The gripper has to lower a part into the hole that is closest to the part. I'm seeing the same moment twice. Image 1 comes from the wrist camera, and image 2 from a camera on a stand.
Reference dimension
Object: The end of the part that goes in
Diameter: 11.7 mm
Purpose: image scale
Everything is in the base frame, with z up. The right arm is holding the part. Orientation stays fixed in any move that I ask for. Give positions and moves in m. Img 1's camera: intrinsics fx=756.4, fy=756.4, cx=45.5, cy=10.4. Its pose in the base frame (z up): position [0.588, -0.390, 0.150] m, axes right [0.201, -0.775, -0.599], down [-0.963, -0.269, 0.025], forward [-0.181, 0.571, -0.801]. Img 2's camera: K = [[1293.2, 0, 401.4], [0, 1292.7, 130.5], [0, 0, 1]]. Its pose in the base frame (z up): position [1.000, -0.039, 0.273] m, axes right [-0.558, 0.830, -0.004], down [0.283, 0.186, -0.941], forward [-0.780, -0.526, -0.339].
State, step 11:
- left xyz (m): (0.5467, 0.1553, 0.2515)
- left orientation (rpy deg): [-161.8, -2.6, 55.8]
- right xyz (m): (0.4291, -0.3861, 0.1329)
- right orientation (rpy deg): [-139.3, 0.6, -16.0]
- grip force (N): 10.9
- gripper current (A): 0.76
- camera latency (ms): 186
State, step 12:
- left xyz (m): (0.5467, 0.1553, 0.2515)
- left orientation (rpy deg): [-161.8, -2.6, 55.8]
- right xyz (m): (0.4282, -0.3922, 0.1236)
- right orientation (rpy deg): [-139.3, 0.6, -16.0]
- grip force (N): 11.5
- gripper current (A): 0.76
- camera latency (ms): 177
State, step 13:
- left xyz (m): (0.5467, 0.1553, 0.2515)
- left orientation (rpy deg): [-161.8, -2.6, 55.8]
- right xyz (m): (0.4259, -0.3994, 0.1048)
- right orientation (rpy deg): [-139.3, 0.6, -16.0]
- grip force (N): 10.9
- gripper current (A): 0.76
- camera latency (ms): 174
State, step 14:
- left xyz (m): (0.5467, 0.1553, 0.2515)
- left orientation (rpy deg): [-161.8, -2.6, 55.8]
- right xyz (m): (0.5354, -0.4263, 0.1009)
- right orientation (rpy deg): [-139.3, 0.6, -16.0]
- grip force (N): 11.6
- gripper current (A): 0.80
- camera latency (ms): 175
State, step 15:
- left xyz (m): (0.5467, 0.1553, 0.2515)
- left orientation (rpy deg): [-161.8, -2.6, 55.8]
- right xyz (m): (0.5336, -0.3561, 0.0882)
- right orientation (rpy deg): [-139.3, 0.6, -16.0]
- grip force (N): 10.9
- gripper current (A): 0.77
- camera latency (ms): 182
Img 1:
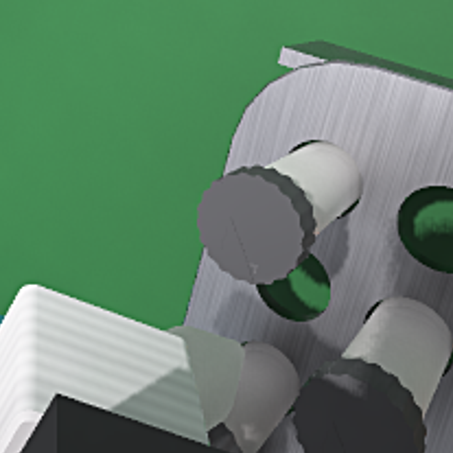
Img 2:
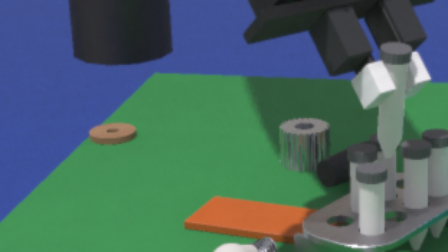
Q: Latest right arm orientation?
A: [-139.3, 0.6, -16.0]
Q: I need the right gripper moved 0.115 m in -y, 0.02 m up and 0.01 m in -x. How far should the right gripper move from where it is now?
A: (-0.0100, -0.1150, 0.0200)
